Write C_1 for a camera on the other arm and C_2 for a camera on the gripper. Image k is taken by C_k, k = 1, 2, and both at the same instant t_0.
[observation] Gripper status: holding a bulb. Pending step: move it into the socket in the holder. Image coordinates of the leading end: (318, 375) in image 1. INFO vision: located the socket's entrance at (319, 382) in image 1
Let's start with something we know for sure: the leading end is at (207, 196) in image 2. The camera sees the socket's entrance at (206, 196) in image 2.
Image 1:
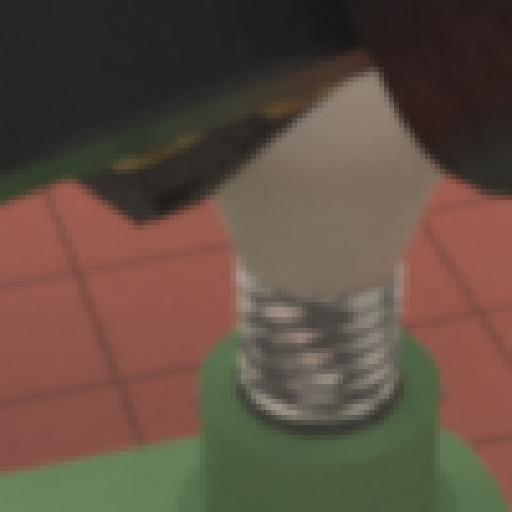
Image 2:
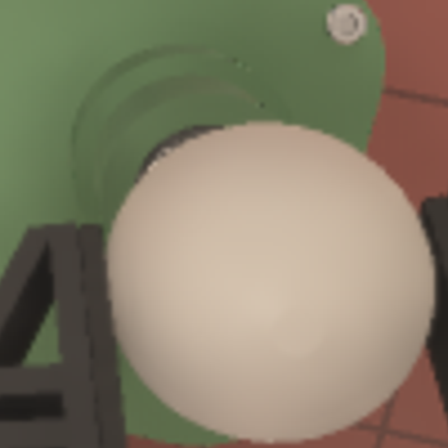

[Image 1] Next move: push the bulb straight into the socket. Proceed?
Yes. It's lined up and straight, so guide it straight in.
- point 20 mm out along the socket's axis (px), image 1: (322, 155)
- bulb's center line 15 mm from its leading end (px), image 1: (320, 208)
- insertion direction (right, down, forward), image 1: [0.01, 0.76, 0.65]
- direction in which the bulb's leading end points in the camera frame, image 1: [0.01, 0.76, 0.65]
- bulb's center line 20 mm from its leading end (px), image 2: (249, 259)
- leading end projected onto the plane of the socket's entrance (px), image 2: (206, 194)
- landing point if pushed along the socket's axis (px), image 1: (318, 381)
